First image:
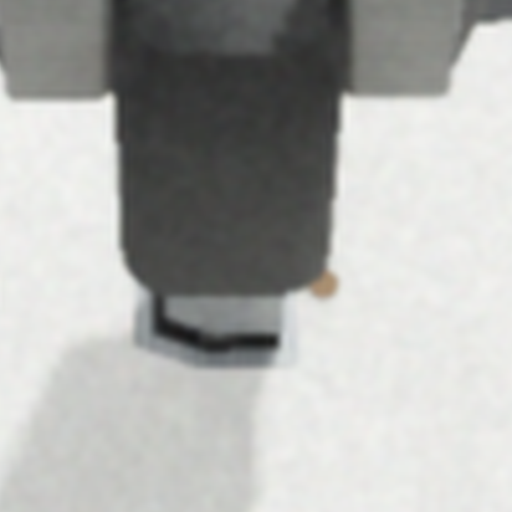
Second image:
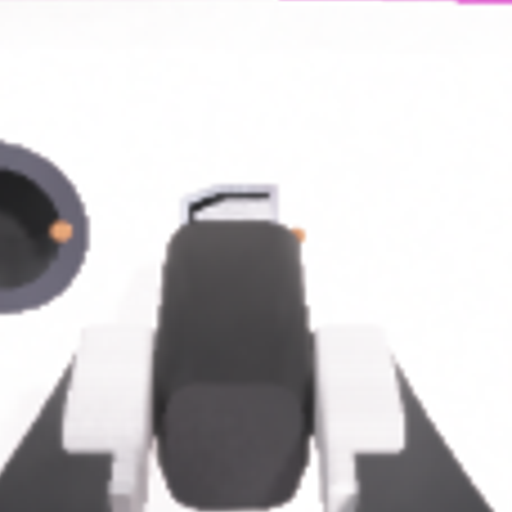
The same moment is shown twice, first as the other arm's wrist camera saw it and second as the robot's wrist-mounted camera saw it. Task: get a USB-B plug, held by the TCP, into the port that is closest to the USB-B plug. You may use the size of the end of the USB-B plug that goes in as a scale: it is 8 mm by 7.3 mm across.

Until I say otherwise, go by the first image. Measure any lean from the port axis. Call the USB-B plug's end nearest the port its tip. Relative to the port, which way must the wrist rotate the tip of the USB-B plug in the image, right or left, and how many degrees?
Right, 3 degrees
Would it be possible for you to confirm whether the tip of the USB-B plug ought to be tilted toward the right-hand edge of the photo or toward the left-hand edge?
It ought to be tilted toward the right-hand edge.
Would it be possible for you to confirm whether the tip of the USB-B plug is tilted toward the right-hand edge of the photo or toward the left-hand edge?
It is tilted toward the left-hand edge.
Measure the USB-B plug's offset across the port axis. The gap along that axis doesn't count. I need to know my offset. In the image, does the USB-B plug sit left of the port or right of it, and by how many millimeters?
Right of it, 0.6 mm
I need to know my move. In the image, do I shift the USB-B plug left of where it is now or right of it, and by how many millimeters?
Left of it, 0.6 mm
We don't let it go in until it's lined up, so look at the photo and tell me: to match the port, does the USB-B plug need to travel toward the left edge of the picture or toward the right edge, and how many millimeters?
Toward the left edge, 0.6 mm
